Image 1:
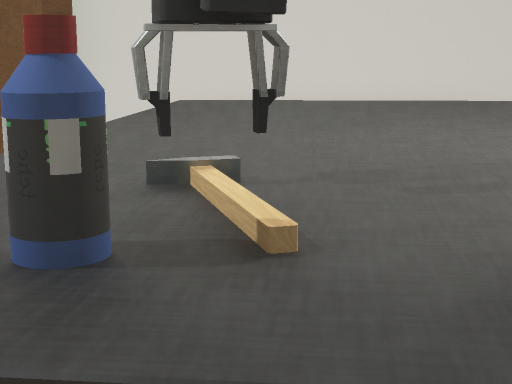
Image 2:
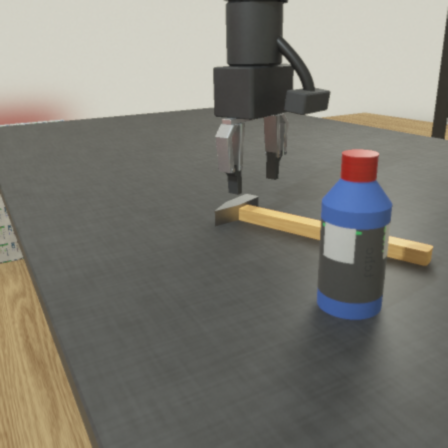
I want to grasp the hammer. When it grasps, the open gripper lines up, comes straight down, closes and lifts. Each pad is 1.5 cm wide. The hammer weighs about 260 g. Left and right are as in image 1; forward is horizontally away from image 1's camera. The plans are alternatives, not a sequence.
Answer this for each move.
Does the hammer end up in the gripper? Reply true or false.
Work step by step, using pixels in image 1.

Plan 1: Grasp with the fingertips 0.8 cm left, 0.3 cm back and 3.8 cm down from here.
Open fingertips: [161, 180] and [246, 176]
Their height above the table: 0.7 cm
Way in: clear.
The fingers overlap it by 0.9 cm from their tips.
Width at the pads: 1.8 cm
Once gripped, the pads press on it head-on.
Weight: about 260 g
Center of mass: [206, 174], 0.3 cm horizontally from the middle of where it's gripped
The pads can hold that.
Answer: true

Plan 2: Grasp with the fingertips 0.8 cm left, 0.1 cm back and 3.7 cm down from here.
Open fingertips: [160, 179] and [245, 175]
Their height above the table: 0.7 cm
Way in: clear.
The fingers overlap it by 0.8 cm from their tips.
Width at the pads: 1.8 cm
Once gripped, the pads press on it head-on.
Weight: about 260 g
Center of mass: [206, 174], 0.2 cm horizontally from the middle of where it's gripped
The pads can hold that.
Answer: true

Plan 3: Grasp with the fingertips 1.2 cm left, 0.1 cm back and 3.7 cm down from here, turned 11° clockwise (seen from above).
Open fingertips: [155, 177] and [242, 176]
Their height above the table: 0.8 cm
Way in: clear.
The fingers overlap it by 0.8 cm from their tips.
Width at the pads: 2.1 cm
Once gripped, the pads press on it head-on.
Weight: about 260 g
Center of mass: [206, 174], 0.2 cm horizontally from the middle of where it's gripped
The pads can hold that.
Answer: true

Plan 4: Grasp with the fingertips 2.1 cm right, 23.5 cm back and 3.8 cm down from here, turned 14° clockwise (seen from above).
Open fingertips: [161, 249] and [294, 247]
Their height above the table: 0.7 cm
Way in: clear.
Between the pads: nothing. They close 0.5 cm to the side of it.
Answer: false

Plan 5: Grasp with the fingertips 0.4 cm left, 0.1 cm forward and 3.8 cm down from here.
Open fingertips: [165, 180] and [250, 176]
Their height above the table: 0.6 cm
Way in: clear.
The fingers overlap it by 0.9 cm from their tips.
Width at the pads: 1.8 cm
Once gripped, the pads press on it head-on.
Weight: about 260 g
Center of mass: [206, 174], 0.2 cm horizontally from the middle of where it's gripped
The pads can hold that.
Answer: true

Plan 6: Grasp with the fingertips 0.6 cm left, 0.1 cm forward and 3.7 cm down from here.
Open fingertips: [164, 178] and [248, 174]
Their height above the table: 0.8 cm
Way in: clear.
The fingers overlap it by 0.8 cm from their tips.
Width at the pads: 1.8 cm
Once gripped, the pads press on it head-on.
Weight: about 260 g
Center of mass: [206, 174], 0.2 cm horizontally from the middle of where it's gripped
The pads can hold that.
Answer: true

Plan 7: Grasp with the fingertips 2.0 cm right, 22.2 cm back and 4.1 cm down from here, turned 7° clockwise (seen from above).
Open fingertips: [163, 251] and [291, 245]
Their height above the table: 0.3 cm
Way in: a finger hits the hammer at [289, 222].
Answer: false
